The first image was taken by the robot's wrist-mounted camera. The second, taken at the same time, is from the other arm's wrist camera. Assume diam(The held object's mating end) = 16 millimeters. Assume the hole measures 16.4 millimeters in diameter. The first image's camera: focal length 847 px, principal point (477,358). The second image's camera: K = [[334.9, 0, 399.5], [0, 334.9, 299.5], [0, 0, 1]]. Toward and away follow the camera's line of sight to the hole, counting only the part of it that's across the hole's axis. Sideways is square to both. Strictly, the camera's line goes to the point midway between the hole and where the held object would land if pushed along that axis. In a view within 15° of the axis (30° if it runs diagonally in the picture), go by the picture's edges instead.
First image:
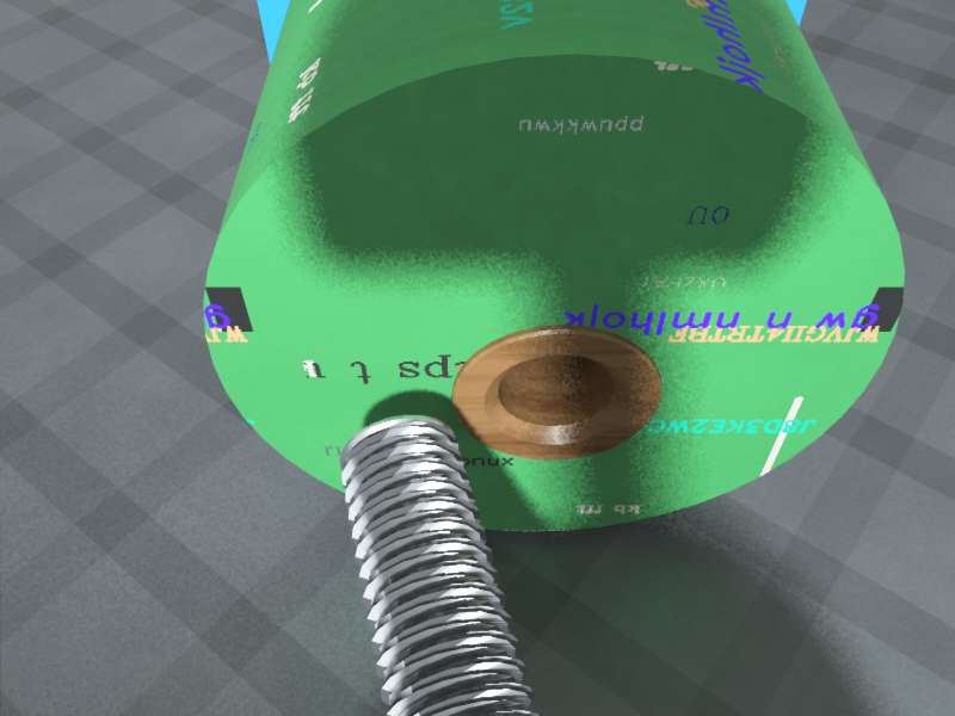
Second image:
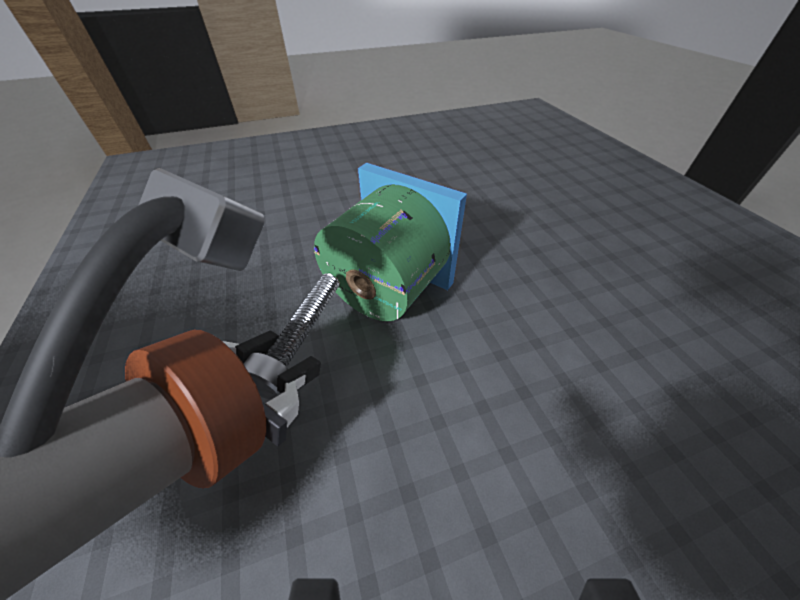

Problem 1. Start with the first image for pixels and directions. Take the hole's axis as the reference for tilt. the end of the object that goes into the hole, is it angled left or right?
left
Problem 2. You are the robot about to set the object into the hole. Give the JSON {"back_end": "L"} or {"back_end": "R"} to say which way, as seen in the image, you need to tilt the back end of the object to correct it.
{"back_end": "L"}
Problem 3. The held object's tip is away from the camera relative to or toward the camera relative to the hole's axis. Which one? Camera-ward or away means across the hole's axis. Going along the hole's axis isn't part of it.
Toward
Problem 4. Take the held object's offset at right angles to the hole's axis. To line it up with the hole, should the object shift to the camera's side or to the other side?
the other side
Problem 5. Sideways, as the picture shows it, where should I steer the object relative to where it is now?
Further right
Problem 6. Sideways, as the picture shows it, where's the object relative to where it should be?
Too far left
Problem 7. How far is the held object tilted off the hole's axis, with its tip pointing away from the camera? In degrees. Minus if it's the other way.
0
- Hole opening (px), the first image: (556,402)
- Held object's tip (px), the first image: (397,449)
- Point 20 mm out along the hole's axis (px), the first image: (566,528)
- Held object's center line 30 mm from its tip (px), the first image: (450,669)
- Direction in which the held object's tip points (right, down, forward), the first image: [-0.25, -0.72, 0.64]
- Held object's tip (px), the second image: (331,280)
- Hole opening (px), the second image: (360,285)
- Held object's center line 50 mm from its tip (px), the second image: (298,327)
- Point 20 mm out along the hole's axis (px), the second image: (343,301)
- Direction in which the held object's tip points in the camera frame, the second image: [0.32, -0.70, 0.64]
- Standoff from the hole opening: 9.6 mm
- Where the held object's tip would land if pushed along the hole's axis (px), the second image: (338,273)
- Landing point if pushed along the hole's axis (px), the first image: (402,392)
